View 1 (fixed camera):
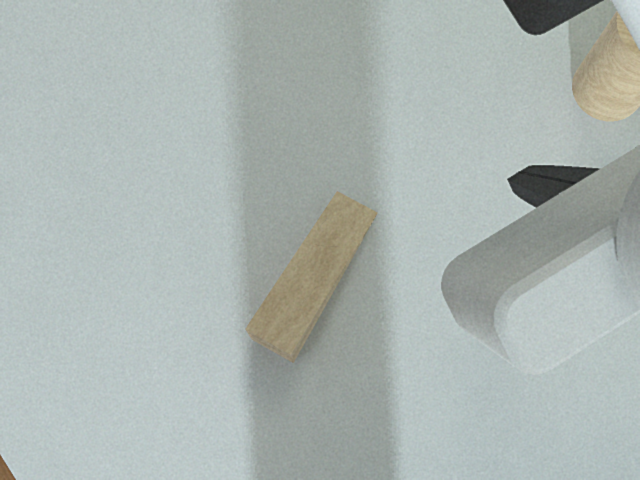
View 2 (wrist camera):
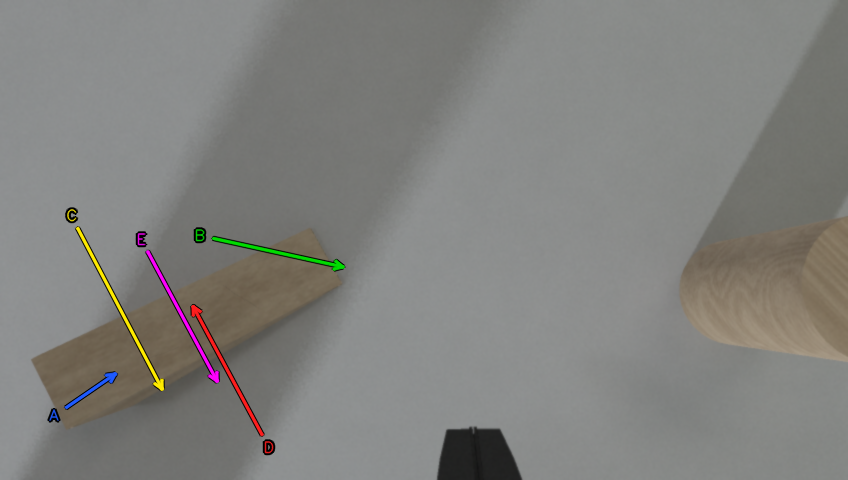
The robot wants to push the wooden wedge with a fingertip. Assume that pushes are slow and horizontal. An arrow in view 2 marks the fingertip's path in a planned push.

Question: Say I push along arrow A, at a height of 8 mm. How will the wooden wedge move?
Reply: It slides along with almost no turn.

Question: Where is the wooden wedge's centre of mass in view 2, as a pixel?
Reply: (177, 335)
